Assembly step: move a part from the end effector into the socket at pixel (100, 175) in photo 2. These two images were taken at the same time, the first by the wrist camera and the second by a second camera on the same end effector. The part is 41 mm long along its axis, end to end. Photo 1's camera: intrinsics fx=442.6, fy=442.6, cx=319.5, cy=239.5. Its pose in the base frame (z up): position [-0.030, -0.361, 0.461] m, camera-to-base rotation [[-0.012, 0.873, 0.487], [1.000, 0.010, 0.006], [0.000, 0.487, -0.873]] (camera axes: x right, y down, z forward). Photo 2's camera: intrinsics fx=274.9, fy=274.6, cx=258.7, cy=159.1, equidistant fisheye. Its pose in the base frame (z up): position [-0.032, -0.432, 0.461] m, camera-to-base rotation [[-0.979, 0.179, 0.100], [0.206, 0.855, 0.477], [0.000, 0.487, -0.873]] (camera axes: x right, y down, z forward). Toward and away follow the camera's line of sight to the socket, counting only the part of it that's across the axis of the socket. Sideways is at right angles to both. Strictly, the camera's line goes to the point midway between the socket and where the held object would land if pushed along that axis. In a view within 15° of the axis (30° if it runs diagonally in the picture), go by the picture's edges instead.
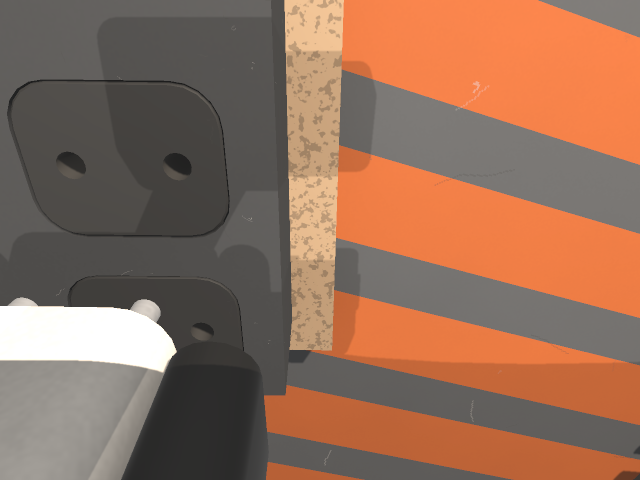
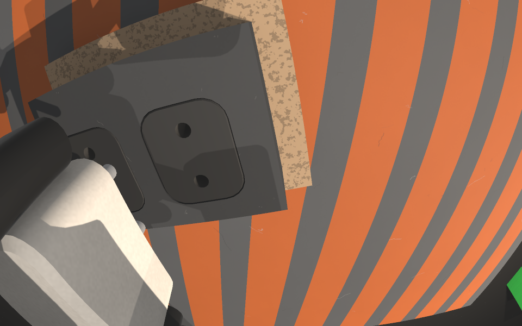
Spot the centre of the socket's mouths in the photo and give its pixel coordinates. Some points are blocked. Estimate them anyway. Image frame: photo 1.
(159, 331)
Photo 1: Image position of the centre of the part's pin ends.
(87, 308)
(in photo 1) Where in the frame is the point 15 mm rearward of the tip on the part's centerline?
(29, 378)
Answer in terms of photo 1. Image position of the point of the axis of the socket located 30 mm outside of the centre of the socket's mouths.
(100, 454)
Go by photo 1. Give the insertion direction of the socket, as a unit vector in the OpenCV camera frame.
[0.00, -0.49, 0.87]
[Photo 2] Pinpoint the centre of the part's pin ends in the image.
(124, 199)
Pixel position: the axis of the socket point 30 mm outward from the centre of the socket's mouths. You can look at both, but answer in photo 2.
(58, 229)
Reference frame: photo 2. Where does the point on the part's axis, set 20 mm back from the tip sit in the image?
(95, 249)
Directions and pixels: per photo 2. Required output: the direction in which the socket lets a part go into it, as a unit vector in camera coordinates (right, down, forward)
[0.00, -0.49, 0.87]
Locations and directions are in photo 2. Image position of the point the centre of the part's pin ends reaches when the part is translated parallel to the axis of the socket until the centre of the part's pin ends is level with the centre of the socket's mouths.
(148, 162)
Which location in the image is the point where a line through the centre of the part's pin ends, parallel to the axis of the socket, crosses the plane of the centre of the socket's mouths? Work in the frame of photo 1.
(135, 243)
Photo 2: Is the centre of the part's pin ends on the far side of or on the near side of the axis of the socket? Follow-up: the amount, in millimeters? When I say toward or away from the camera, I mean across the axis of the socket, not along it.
near side, 19.5 mm
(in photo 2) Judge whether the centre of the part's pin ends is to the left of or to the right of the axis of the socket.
right
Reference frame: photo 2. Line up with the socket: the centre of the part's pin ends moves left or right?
left
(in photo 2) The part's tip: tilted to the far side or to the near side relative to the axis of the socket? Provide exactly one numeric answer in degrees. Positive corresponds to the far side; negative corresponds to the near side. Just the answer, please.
2
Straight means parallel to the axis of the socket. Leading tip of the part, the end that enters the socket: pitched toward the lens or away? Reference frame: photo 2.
Away
